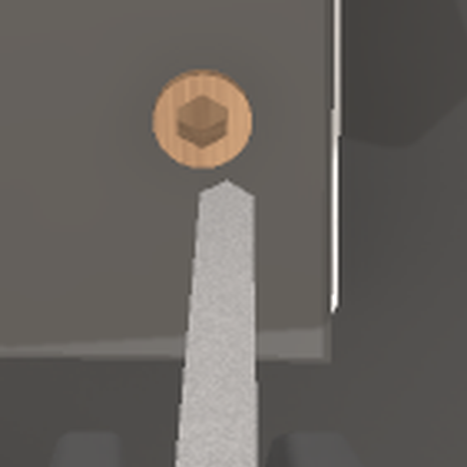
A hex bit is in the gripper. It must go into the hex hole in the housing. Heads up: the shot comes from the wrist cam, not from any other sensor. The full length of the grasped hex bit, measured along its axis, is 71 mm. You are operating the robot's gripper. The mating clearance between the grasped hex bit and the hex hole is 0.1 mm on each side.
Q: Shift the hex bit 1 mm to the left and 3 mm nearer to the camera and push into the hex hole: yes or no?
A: No. Tilt the hex bit's back end 3° to the right, pivoting on its tip. Twist it 3° anticlockwise, as seen from its back end. Then make that move, and guide it straight in.
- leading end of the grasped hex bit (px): (225, 207)
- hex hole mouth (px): (202, 121)
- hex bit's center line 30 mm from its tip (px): (219, 384)
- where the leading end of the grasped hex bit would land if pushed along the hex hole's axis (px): (220, 156)
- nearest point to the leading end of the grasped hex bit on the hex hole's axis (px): (205, 168)
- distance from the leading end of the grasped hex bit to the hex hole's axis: 3 mm
